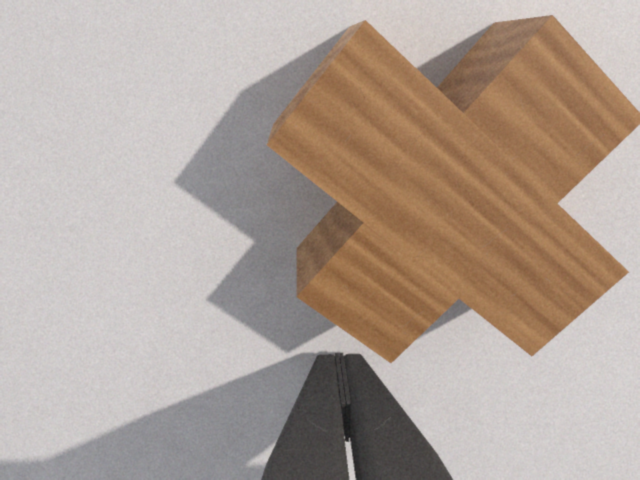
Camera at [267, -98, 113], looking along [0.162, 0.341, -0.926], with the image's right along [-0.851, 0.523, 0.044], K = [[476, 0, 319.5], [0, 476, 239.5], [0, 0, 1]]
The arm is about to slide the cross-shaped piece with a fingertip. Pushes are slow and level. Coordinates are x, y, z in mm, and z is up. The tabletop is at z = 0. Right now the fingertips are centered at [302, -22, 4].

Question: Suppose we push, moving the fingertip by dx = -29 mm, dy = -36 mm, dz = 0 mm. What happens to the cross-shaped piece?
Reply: It slides, and turns clockwise by about 15° (seen from above).

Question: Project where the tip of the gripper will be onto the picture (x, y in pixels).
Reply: [363, 213]

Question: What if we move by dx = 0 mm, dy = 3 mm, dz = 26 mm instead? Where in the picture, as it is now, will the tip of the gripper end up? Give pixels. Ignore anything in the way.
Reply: [353, 449]

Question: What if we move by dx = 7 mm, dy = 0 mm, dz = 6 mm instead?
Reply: [319, 396]
